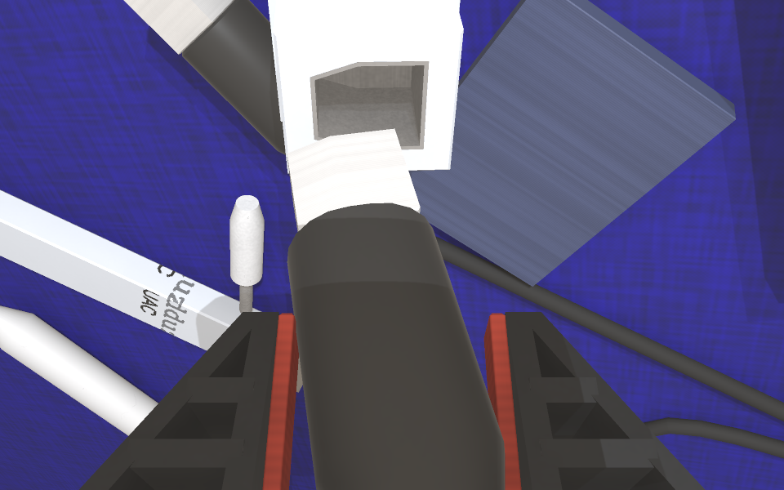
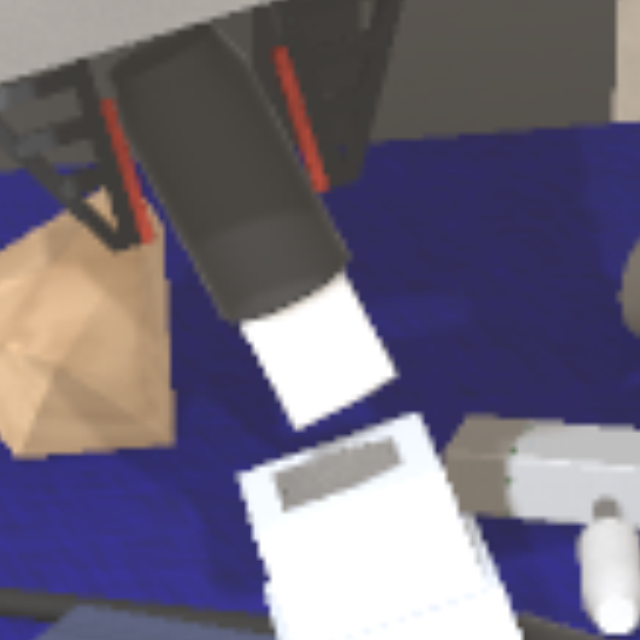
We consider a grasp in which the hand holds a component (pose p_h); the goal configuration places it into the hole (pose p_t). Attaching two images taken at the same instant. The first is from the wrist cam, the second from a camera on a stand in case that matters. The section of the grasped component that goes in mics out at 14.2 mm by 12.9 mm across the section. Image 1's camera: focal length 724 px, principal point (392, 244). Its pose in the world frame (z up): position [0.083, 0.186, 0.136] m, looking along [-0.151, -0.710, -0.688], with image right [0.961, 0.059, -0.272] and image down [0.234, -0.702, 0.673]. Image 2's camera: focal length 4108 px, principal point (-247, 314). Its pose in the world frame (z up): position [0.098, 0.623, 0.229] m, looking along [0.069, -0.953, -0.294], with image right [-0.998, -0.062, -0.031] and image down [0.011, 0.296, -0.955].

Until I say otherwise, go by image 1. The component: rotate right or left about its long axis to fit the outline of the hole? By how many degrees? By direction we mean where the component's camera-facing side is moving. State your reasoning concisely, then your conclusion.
Across its tip, its midline runs from (290, 178) to (394, 165)
Matched to the hole, that would run from (290, 177) to (394, 166)
So it's rolled about 1° left
Answer: 1° right
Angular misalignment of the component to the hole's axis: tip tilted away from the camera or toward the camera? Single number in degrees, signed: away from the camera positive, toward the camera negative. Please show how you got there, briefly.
If it were straight, the component would be seen about 39° from end-on
It's seen about 40° from end-on
Its rear end leans 40 - 39 = 1° away from the camera, so its tip points toward the camera
Answer: -1
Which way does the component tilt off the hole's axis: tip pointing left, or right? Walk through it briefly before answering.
Tip at (342, 172)
30 mm back along its center line: (383, 349)
If it were straight, that would be at (346, 349)
The difference has a component of 36.8 px right
At about 9.35 px/mm, that's 36.8 / 9.35 = 3.9 mm
Its rear end leans asin(3.9 / 30) = 7° that way, so its tip points left
Answer: left
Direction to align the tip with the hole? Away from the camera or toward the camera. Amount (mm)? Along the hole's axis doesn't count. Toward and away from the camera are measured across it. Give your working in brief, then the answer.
Image 1: tip at (342, 172), hole at (369, 108)
Image 2: tip at (341, 390), hole at (337, 471)
Let g be the gap along the axis, d the offset away from image 1's camera, and s the offset to the right in image 1
s ≈ -4.1 mm
In image 1 it looks 8.3 mm out along the axis: 0.56 g + 0.83 d + 0.03 s = 8.3
In image 2 it looks 9.6 mm out along the axis: 0.94 g + 0.35 d - 0.01 s = 9.6
Solving: g = 8.5 mm, d = 4.4 mm
Answer: 4.4 mm toward
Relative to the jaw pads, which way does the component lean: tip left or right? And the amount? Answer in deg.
11° left
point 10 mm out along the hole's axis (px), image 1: (372, 151)
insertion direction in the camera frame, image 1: [-0.06, -0.70, 0.71]
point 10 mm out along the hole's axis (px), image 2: (312, 402)
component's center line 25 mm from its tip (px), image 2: (253, 225)
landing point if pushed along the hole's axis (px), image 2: (363, 450)
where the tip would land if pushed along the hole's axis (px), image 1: (341, 134)
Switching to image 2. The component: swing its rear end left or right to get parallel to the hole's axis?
right
